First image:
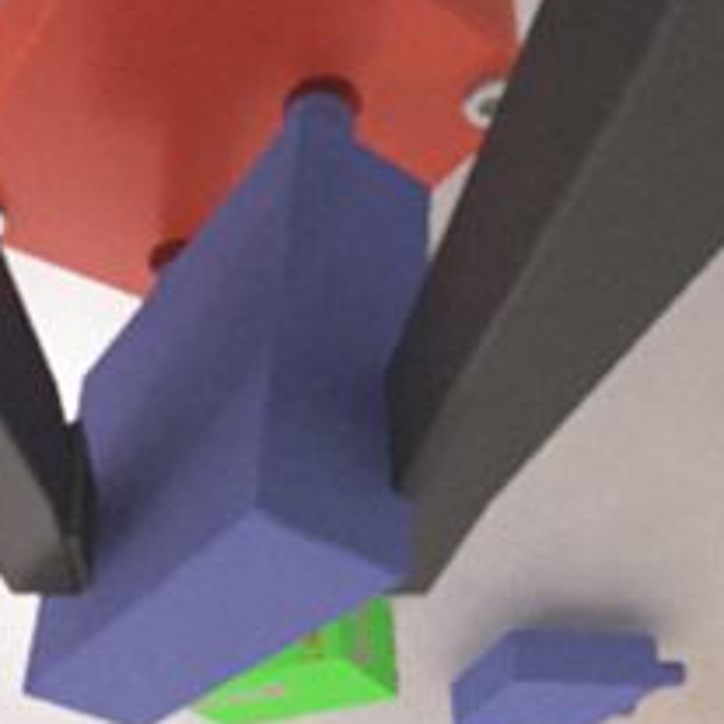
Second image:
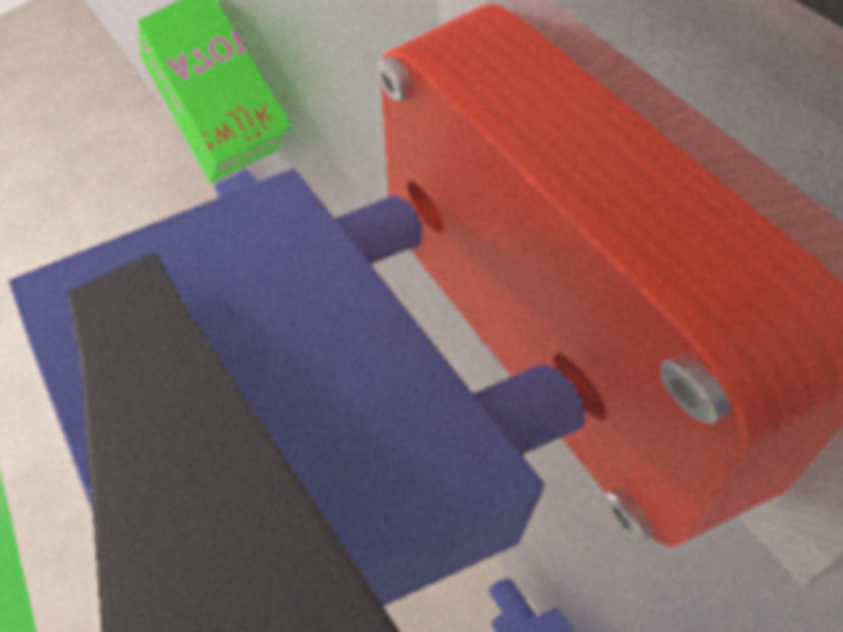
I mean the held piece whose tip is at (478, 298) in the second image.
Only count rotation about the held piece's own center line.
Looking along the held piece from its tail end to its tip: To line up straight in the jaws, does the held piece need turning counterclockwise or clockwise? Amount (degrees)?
Counterclockwise, 31°
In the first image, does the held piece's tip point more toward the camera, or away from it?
Away
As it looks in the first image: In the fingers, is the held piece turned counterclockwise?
No
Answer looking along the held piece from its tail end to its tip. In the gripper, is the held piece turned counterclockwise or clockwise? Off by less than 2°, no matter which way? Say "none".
Clockwise
